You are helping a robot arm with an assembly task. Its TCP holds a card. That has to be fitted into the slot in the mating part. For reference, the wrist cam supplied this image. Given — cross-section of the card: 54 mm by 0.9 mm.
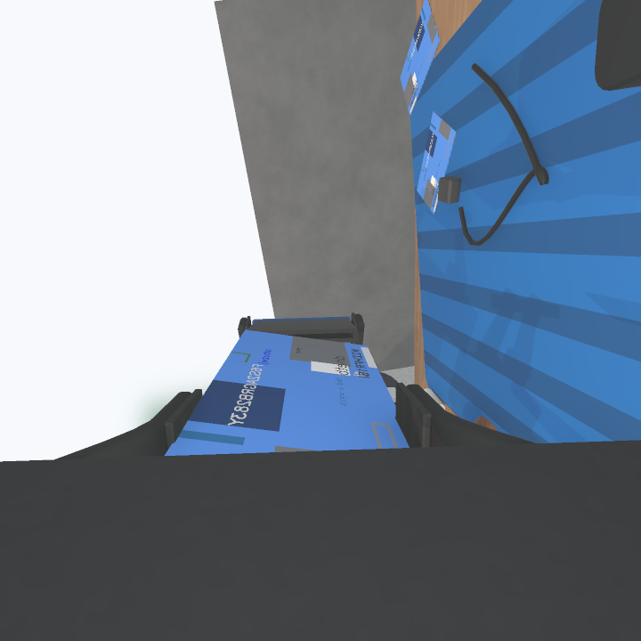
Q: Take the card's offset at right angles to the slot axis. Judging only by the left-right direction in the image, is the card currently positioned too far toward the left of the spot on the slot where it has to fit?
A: No

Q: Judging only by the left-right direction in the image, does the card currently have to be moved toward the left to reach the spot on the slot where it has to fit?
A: Yes

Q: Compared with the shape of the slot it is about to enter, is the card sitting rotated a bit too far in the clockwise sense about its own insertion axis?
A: Yes

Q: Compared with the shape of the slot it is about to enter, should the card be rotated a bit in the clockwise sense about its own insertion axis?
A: No

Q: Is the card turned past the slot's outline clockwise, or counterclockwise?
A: clockwise

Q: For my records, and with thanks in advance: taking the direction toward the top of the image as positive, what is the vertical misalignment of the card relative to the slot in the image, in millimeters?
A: +5.3 mm

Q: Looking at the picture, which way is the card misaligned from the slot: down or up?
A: Up

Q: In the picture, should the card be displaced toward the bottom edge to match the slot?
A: Yes

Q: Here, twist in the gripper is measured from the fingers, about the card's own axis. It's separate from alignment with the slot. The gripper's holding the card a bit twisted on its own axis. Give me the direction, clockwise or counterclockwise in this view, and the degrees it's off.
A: Clockwise, 9°

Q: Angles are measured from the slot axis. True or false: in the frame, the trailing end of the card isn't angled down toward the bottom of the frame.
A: False
